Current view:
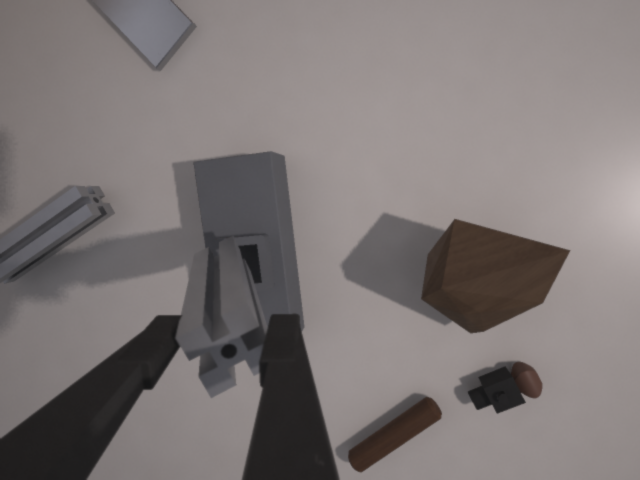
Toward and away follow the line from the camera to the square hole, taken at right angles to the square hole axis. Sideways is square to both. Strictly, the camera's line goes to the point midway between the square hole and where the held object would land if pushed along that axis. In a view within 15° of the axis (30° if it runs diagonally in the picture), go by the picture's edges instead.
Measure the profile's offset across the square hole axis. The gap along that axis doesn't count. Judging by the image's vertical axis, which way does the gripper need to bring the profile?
Down
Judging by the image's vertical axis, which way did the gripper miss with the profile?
Up
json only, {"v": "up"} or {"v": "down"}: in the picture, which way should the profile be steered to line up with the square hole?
{"v": "down"}
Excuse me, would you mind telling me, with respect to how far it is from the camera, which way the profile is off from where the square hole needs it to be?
Too far from the camera
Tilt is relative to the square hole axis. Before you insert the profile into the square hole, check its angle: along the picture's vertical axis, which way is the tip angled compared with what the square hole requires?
Up
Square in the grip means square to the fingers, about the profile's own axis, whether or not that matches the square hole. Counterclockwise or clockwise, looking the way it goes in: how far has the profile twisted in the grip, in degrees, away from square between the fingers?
counterclockwise, 23 degrees
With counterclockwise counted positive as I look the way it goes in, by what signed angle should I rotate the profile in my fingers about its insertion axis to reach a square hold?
-23°
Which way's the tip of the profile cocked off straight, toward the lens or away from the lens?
Away
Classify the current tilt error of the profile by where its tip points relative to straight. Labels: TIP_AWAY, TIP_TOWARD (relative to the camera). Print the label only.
TIP_AWAY
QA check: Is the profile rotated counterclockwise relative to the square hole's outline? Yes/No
Yes
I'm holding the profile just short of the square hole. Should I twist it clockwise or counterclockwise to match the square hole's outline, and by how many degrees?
Clockwise, 17 degrees.
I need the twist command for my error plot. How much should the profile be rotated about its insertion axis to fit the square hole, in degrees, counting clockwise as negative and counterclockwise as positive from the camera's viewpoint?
-17°
